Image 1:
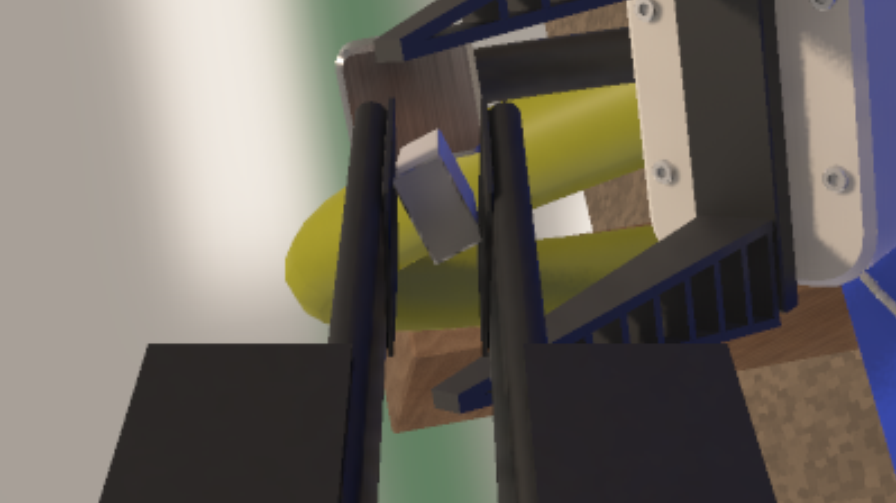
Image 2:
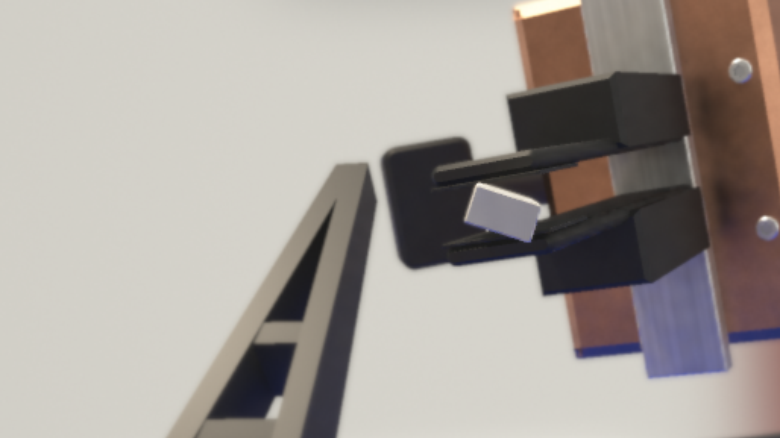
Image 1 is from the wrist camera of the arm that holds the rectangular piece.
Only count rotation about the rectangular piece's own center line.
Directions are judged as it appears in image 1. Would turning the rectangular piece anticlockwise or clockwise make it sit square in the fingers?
clockwise
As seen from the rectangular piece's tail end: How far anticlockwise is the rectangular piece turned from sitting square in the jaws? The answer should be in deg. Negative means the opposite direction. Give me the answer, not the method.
28.1
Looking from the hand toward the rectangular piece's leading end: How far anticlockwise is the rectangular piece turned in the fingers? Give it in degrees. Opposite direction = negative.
28.1
